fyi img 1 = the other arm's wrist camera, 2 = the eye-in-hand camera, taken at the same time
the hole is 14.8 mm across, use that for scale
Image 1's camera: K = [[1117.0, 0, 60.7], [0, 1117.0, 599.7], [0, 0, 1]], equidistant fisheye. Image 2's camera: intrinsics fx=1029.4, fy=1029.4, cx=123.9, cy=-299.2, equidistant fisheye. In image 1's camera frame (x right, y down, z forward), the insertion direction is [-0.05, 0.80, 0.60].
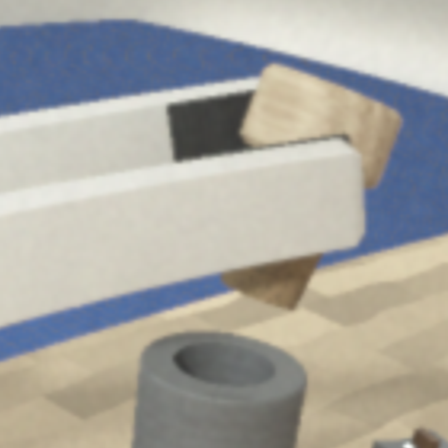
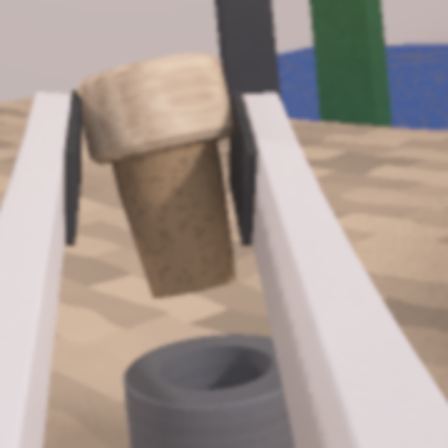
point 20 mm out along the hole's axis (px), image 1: (241, 231)
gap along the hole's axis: 10.3 mm
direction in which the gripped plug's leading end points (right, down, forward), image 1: [-0.30, 0.84, 0.45]
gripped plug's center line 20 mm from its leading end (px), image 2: (163, 148)

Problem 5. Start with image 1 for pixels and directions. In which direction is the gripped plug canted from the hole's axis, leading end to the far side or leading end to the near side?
near side

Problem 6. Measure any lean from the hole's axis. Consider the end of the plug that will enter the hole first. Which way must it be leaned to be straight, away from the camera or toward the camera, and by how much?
Away from the camera, 11°

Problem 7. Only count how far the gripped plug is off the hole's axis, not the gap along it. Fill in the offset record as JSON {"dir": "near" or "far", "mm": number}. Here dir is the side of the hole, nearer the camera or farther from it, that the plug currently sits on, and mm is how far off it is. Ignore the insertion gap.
{"dir": "far", "mm": 2.8}
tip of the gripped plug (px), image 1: (258, 294)
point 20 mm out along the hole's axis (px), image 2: (203, 229)
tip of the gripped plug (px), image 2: (195, 289)
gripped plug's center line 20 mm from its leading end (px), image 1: (307, 162)

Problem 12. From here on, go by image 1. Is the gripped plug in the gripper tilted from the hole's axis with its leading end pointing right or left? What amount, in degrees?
13° left
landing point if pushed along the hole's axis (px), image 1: (248, 359)
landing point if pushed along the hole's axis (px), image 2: (201, 356)
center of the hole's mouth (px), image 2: (215, 367)
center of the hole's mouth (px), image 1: (224, 363)

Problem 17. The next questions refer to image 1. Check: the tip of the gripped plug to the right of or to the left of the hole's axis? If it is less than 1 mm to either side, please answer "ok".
right

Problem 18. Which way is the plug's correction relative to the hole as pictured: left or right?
Left

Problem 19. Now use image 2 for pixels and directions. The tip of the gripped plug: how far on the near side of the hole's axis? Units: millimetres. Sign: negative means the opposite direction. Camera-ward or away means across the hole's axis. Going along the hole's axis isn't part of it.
-4.0
